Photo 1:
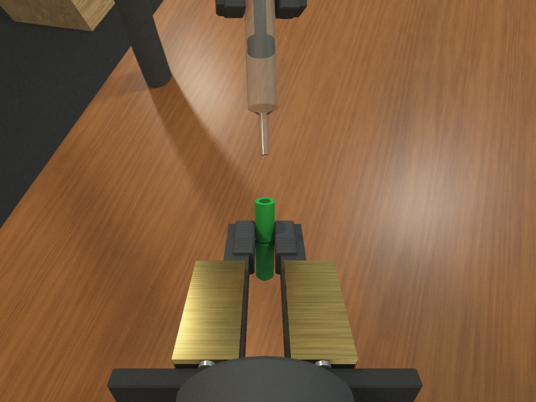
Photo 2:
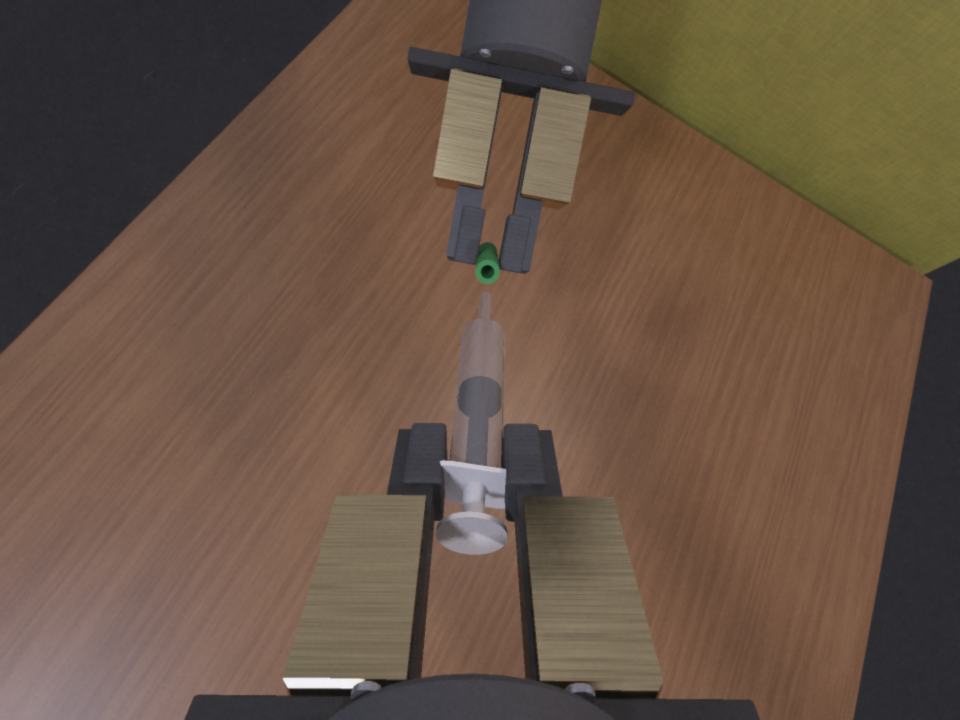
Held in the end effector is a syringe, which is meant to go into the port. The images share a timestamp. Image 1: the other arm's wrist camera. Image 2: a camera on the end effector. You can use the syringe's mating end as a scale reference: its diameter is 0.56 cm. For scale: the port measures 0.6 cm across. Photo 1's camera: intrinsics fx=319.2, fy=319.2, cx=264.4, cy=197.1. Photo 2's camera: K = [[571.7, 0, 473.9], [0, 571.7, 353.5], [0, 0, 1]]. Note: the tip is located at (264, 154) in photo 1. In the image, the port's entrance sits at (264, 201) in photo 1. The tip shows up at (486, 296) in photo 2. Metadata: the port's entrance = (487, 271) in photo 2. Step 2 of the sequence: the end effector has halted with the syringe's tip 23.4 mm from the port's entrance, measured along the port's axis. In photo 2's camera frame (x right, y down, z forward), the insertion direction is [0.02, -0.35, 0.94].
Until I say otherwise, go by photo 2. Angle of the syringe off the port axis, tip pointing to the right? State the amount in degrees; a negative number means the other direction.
2

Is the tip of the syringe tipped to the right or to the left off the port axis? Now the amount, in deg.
Right, 2°

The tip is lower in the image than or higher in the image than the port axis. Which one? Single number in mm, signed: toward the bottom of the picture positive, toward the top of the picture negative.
4.7

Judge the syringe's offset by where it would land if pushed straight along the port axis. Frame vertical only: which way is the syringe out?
Toward the bottom

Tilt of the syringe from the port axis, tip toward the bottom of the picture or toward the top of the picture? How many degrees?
Up, 22°

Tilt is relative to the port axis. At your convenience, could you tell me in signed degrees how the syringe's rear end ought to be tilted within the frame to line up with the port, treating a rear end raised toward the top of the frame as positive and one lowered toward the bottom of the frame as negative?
+22°
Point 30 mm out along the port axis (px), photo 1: (264, 143)
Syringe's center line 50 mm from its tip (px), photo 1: (261, 56)
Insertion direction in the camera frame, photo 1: [0.00, 0.93, 0.37]
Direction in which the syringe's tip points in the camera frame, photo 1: [0.03, 1.00, 0.00]
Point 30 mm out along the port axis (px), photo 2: (487, 289)
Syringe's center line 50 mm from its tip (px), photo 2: (480, 387)
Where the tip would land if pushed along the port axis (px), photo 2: (485, 282)
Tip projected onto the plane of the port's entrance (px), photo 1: (264, 197)

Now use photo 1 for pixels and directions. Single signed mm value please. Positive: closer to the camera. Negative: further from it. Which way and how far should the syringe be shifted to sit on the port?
4.7
